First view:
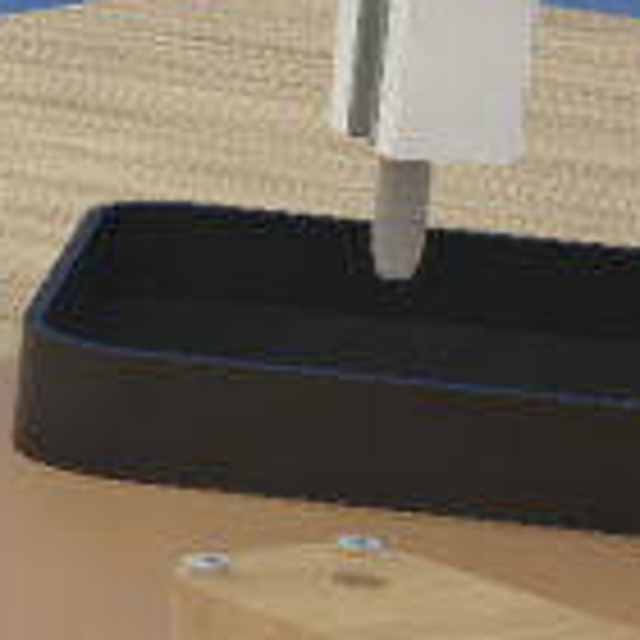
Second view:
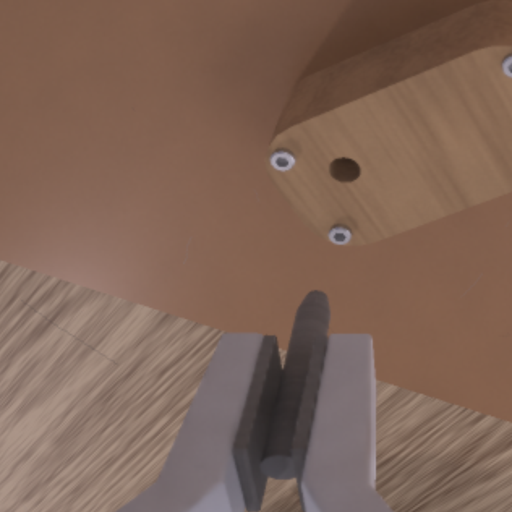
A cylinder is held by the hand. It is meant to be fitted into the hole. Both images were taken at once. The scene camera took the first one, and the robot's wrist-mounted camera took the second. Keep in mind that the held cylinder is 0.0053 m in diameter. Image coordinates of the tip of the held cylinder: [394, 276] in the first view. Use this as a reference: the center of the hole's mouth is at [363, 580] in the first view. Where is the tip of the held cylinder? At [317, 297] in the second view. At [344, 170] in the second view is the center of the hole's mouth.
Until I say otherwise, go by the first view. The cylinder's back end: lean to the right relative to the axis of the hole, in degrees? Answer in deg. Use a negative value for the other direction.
0
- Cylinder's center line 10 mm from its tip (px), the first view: [404, 178]
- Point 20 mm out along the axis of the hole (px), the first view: [383, 390]
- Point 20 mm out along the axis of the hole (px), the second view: [328, 244]
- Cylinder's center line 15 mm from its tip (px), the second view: [299, 379]
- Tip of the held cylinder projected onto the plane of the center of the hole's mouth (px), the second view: [344, 170]
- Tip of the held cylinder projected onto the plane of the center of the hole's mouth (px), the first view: [362, 581]
